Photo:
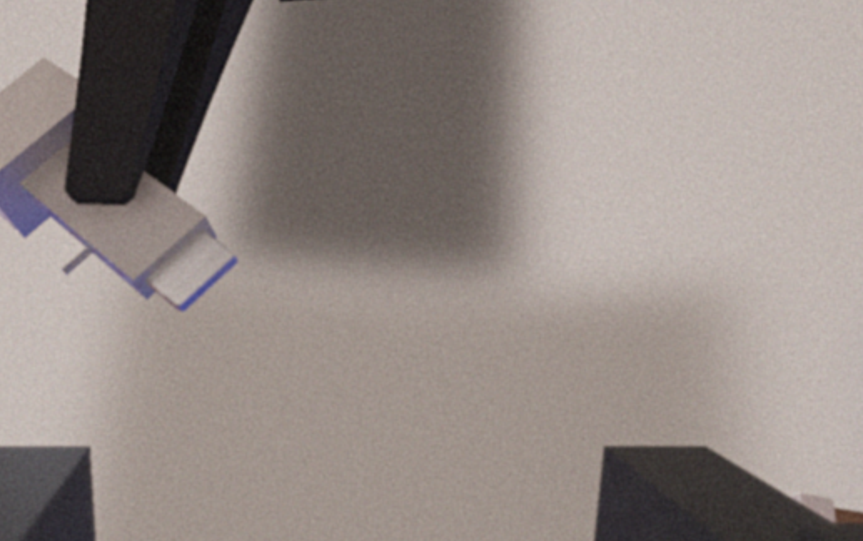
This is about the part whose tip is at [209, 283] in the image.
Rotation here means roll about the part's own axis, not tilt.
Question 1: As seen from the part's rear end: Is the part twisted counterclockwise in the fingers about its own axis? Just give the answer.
yes
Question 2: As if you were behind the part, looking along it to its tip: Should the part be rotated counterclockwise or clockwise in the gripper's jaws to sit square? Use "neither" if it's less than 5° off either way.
clockwise
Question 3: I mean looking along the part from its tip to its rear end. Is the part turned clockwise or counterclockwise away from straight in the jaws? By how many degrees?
13° clockwise
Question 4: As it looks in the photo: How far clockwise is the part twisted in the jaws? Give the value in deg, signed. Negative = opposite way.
13
